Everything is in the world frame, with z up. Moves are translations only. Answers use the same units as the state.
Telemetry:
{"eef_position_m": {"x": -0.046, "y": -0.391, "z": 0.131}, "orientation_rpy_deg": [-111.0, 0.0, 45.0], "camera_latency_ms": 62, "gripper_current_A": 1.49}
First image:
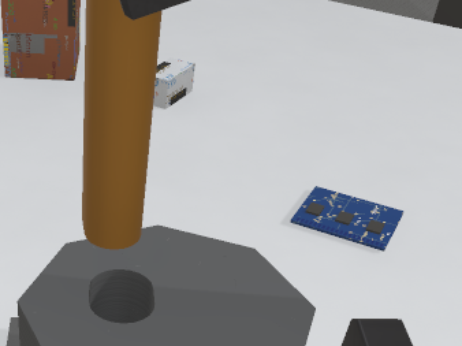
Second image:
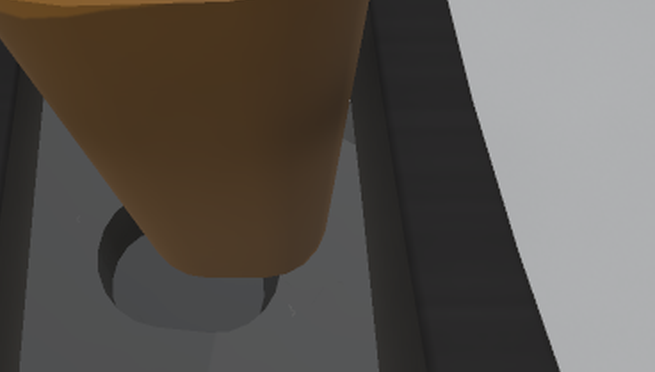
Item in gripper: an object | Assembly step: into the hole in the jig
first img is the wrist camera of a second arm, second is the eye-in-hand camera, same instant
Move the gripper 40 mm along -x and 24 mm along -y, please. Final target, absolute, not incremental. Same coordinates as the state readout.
{"x": -0.086, "y": -0.415, "z": 0.131}
